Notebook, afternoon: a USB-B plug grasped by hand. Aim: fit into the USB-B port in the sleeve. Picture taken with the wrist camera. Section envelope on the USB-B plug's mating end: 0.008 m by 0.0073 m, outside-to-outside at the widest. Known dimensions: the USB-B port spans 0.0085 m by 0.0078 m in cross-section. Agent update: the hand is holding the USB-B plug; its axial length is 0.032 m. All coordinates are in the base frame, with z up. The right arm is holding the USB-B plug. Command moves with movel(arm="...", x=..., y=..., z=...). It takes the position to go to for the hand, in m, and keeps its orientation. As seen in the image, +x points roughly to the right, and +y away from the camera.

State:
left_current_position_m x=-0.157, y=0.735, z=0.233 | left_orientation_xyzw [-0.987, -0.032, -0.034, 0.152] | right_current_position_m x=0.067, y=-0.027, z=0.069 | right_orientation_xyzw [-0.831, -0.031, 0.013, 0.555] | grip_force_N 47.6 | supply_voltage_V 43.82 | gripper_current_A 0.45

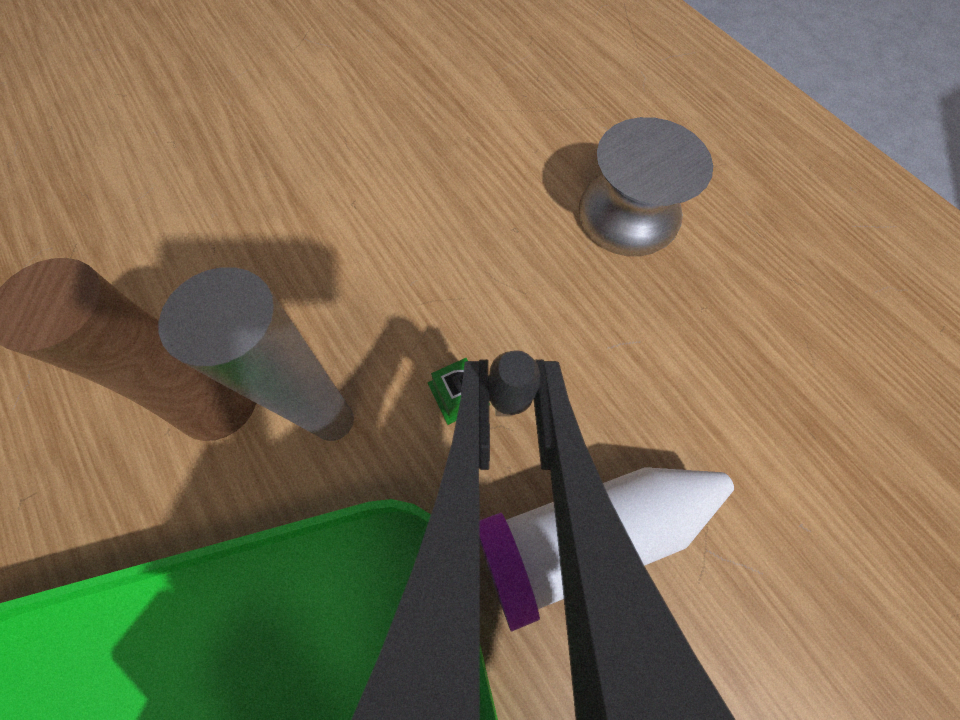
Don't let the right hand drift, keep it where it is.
movel(arm="right", x=0.067, y=-0.027, z=0.069)
